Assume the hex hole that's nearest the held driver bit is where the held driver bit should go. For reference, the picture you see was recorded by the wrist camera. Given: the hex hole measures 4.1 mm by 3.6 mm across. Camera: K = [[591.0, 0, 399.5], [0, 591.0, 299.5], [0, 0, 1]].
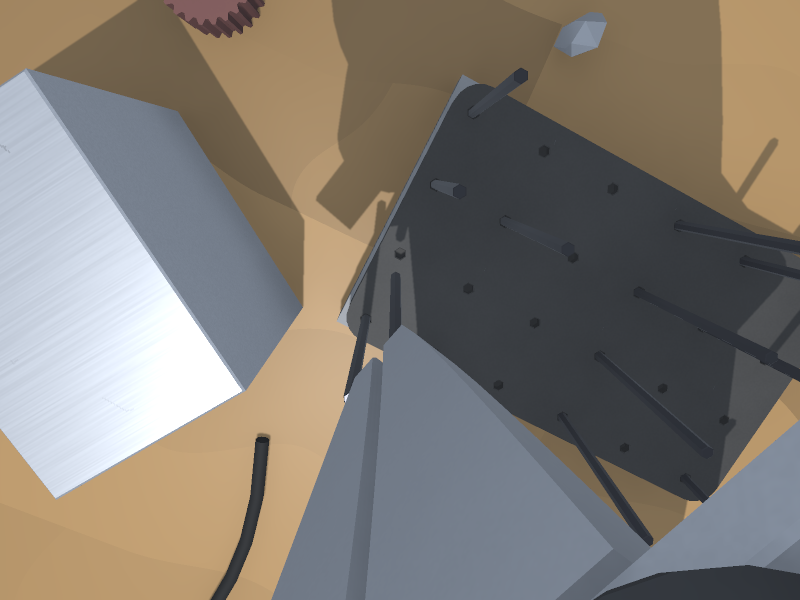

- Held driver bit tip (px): x=395, y=276
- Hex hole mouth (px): x=400, y=253
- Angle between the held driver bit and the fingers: 3 deg
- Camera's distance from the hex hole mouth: 21.8 cm
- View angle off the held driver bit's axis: 19 deg
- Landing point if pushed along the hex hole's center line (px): x=395, y=264

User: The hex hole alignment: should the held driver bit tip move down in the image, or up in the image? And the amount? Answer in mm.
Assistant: 3.9 mm up

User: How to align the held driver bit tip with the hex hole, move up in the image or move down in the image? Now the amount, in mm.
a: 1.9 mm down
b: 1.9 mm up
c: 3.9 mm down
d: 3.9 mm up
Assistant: d

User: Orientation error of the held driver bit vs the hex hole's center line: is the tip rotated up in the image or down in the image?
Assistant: Up

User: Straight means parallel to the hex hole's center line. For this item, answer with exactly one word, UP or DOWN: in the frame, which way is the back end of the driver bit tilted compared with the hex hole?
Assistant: DOWN
